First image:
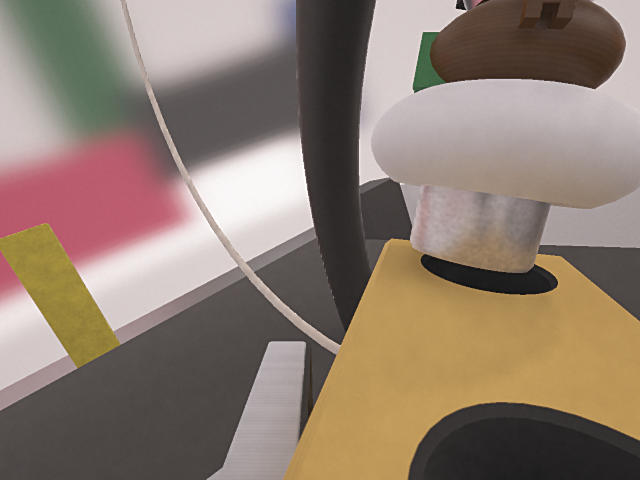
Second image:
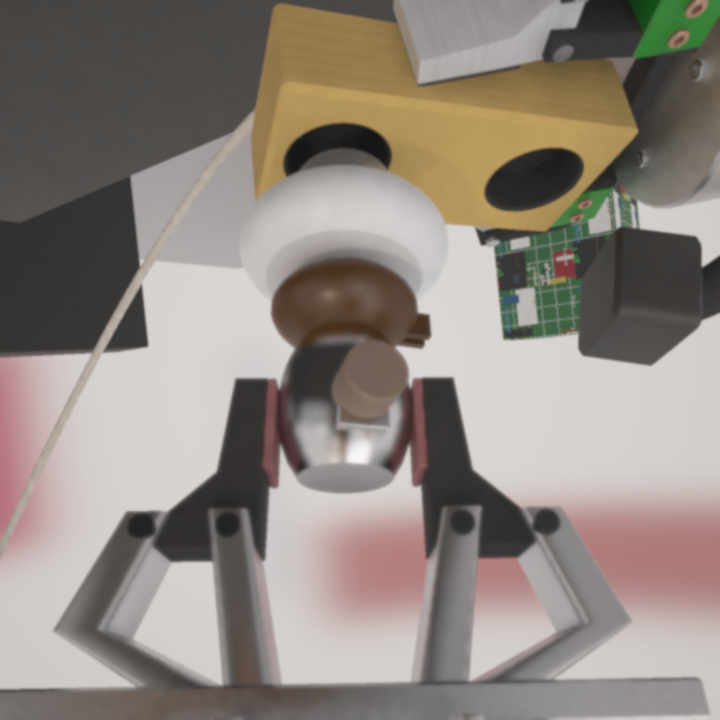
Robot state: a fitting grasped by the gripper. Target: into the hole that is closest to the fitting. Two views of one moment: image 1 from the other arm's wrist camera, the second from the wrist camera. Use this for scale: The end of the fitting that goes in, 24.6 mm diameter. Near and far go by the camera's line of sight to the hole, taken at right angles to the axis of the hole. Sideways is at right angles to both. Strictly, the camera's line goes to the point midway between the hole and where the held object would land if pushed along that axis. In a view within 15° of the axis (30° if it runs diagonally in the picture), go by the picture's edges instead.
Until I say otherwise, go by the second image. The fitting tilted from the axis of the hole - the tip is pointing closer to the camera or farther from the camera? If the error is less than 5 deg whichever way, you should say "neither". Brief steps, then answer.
Tip at [343, 184]
50 mm back along its center line: [344, 355]
If it were straight, that would be at [368, 366]
The difference has a component of 10.9 px closer to the camera
At about 1.69 px/mm, that's 10.9 / 1.69 = 6.4 mm
Its tail end leans asin(6.4 / 50) = 7° that way, so its tip points farther from the camera
Answer: Farther
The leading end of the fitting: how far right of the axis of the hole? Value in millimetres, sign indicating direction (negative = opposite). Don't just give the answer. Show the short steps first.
Tip at [343, 184], hole at [337, 162]
Gap along the axis ≈ 3.0 mm
Pushed straight in, it lands at [342, 174]
Its miss has a component of 3.2 px right
Scale that way ≈ 3.97 px/mm
Offset = 3.2 / 3.97 = 0.8 mm
Answer: +0.8
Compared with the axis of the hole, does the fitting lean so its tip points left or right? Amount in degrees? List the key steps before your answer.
Tip at [343, 184]
50 mm back along its center line: [344, 355]
If it were straight, that would be at [368, 366]
The difference has a component of 22.0 px left
At about 4.52 px/mm, that's 22.0 / 4.52 = 4.9 mm
Its tail end leans asin(4.9 / 50) = 6° that way, so its tip points right
Answer: 6 deg right
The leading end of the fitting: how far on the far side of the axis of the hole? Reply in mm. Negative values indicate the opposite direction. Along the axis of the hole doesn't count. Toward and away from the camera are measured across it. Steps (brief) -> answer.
The second image: tip at [343, 184], hole at [337, 162]
The first image: tip at [466, 255], hole at [483, 267]
Let g be the gap along the axis, d the offset away from the second image's camera, and s the offset to the right in the second image
s ≈ 0.8 mm
In the second image it looks 5.4 mm out along the axis: 0.77 g + 0.64 d = 5.4
In the first image it looks 1.8 mm out along the axis: 0.95 g - 0.16 d - 0.27 s = 1.8
Solving: g = 2.9 mm, d = 4.9 mm
Answer: +4.9
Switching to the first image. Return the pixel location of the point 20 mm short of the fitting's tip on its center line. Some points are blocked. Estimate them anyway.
[488, 162]
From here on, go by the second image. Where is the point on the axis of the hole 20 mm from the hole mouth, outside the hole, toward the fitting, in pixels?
[346, 230]
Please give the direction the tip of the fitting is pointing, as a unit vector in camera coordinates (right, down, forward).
[-0.02, -0.88, 0.47]
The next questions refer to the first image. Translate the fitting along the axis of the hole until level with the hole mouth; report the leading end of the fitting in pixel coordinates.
[464, 268]
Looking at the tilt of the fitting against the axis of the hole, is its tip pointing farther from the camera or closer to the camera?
Closer
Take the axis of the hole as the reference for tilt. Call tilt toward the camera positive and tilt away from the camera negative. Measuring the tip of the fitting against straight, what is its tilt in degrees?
+9°
